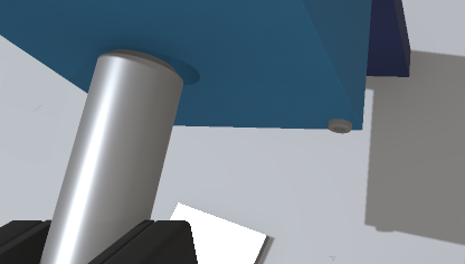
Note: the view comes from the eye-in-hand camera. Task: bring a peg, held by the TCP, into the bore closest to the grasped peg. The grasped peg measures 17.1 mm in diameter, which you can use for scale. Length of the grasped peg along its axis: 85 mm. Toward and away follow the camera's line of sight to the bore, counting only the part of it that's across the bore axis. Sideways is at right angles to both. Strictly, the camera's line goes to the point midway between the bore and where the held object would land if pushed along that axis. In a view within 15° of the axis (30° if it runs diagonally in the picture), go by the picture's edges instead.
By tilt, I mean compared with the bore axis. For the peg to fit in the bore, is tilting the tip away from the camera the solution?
Yes
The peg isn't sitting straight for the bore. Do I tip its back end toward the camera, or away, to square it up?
Toward
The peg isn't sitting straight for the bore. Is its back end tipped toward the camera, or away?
Away
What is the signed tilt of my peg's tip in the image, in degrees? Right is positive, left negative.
4°
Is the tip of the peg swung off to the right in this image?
Yes.
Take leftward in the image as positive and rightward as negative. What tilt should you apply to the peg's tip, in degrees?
4°
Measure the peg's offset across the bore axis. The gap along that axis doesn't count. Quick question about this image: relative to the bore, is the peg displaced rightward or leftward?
It's displaced leftward.
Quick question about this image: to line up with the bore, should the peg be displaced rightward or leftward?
It should be displaced rightward.
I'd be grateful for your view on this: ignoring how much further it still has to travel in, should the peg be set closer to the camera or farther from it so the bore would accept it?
farther
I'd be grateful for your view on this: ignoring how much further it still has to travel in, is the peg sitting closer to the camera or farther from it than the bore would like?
closer
